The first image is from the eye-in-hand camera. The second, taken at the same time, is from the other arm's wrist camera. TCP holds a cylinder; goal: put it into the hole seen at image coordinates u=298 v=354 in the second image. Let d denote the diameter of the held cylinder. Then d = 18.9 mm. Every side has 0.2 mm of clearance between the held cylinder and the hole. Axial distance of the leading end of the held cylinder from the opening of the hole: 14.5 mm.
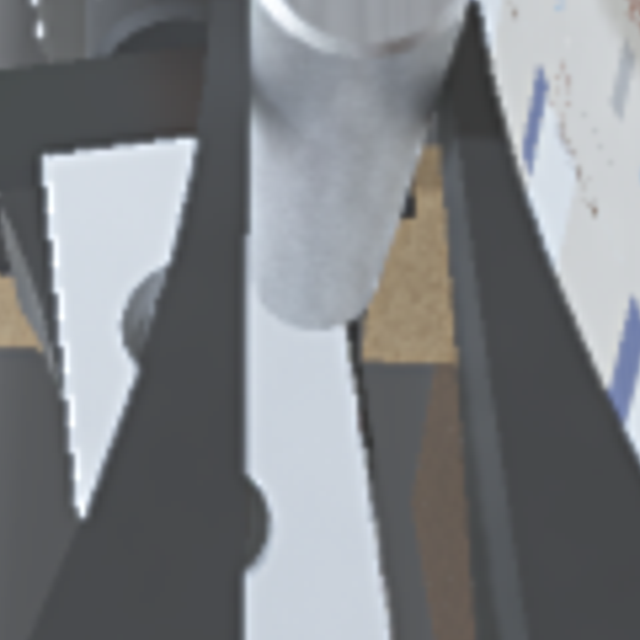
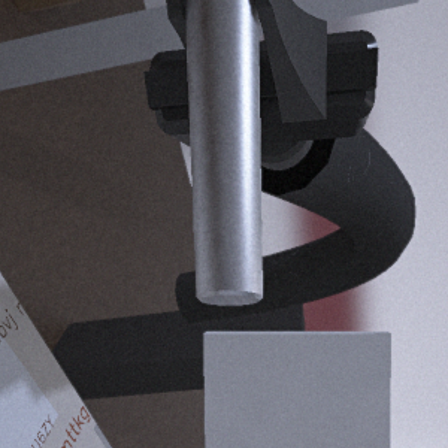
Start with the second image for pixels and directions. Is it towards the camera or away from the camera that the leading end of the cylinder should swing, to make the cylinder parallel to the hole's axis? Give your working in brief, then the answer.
Leading end at (229, 300)
50 mm back along its center line: (224, 104)
If it were straight, that would be at (228, 120)
The difference has a component of 17.6 px towards the camera
At about 2.76 px/mm, that's 17.6 / 2.76 = 6.4 mm
Its tail end leans asin(6.4 / 50) = 7° that way, so its leading end points away from the camera
Answer: Towards

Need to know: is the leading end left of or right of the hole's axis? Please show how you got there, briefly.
Leading end at (229, 300), hole at (298, 354)
Gap along the axis ≈ 14.5 mm
Pushed straight in, it lands at (230, 351)
Its miss has a component of 68.2 px left
Scale that way ≈ 3.41 px/mm
Offset = 68.2 / 3.41 = 20.0 mm
Answer: Left

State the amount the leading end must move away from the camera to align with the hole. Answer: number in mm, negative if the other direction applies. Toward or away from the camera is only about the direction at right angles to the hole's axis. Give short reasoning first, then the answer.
Leading end at (229, 300), hole at (298, 354)
Gap along the axis ≈ 14.5 mm
Pushed straight in, it lands at (230, 351)
Its miss has a component of 2.9 px towards the camera
Scale that way ≈ 0.63 px/mm
Offset = 2.9 / 0.63 = 4.6 mm
Answer: 4.6
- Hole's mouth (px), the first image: (184, 325)
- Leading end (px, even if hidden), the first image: (314, 267)
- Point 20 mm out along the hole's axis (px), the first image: (179, 311)
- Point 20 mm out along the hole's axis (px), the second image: (298, 286)
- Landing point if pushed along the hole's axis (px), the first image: (309, 280)

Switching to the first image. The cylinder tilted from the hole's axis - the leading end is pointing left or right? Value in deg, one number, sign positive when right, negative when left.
0
